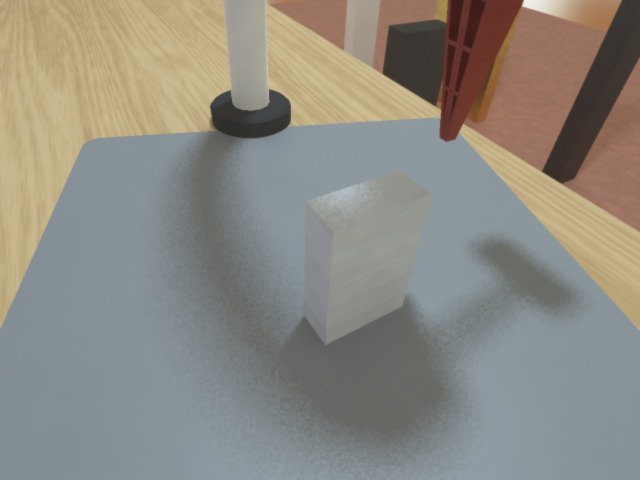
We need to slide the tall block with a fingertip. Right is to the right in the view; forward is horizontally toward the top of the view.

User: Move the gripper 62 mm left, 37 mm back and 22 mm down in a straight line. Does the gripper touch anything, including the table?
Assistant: Yes
